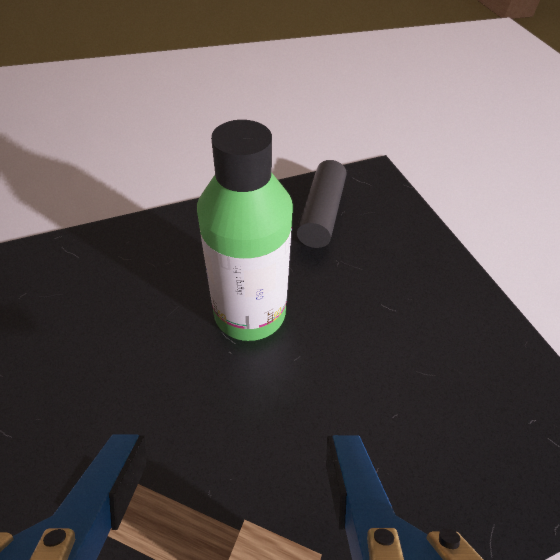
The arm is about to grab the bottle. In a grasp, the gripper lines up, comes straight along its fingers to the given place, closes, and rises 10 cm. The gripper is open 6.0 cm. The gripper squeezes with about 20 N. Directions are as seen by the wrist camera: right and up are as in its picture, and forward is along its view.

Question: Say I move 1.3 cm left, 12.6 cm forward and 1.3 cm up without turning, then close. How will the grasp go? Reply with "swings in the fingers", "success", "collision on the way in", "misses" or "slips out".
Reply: misses
